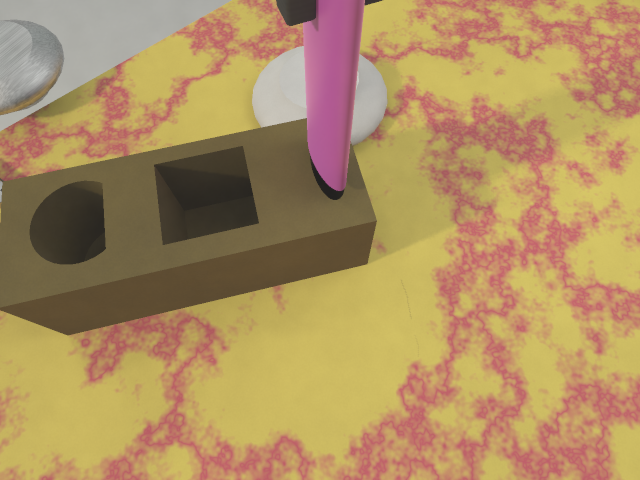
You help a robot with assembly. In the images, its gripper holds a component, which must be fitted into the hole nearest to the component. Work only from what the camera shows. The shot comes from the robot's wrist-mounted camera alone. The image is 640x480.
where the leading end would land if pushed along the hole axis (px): [326, 167]
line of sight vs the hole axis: 33.1 degrees
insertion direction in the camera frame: [0.02, 0.40, 0.92]
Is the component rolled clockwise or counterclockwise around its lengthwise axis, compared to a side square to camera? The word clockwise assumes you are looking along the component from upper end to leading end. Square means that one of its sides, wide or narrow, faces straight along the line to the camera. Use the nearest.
counterclockwise
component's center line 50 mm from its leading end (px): [328, 74]
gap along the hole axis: 5 mm
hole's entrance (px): [327, 166]
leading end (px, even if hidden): [326, 160]
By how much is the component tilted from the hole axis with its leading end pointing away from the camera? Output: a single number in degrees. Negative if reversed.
-0.4
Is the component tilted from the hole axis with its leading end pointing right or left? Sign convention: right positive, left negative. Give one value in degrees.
-1.2
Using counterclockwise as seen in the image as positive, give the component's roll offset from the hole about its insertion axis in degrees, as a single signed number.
7.8
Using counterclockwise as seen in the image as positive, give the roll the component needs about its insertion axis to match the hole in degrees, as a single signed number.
-7.8
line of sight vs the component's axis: 34.2 degrees
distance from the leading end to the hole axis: 1 mm
